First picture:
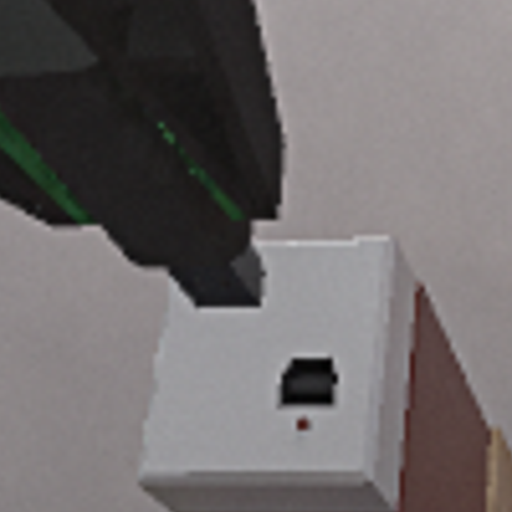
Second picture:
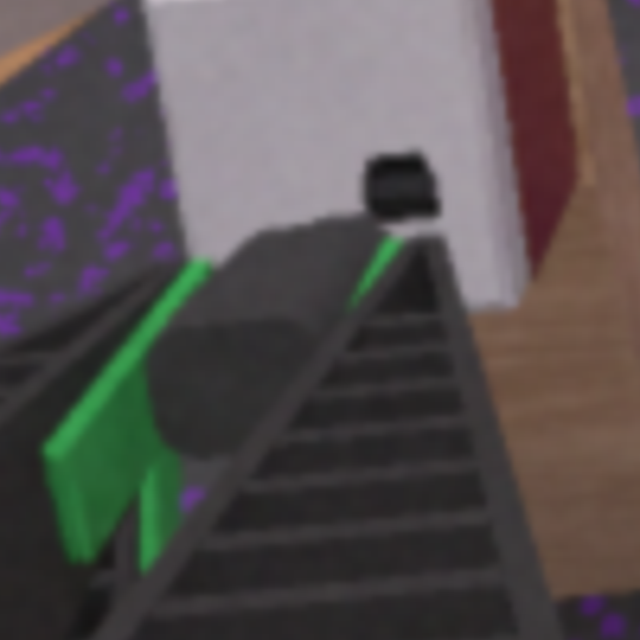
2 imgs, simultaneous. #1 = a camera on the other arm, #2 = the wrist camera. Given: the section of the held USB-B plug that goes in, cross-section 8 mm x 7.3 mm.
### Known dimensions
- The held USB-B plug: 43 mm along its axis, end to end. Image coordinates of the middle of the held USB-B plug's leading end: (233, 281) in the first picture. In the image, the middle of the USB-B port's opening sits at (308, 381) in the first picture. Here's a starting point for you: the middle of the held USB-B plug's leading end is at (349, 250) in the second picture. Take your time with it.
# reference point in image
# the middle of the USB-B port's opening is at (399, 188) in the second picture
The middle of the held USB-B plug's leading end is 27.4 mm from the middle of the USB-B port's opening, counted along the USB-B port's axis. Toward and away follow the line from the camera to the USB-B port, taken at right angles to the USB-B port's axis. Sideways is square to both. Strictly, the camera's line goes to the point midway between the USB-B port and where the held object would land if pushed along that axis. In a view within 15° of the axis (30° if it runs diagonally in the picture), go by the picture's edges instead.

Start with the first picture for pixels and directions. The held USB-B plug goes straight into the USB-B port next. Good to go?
Yes. It's lined up and straight, so slide it straight in.
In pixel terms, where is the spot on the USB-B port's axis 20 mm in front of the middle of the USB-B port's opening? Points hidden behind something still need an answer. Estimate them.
(256, 311)
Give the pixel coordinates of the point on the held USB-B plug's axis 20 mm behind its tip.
(160, 182)
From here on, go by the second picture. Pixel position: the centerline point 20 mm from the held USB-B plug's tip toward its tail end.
(304, 307)
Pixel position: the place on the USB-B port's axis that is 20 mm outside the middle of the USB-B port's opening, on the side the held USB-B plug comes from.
(364, 231)
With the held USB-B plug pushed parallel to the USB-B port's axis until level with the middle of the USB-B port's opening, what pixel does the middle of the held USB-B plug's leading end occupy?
(399, 188)
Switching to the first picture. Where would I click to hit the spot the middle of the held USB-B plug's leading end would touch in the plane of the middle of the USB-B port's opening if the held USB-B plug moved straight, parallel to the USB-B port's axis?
(308, 382)
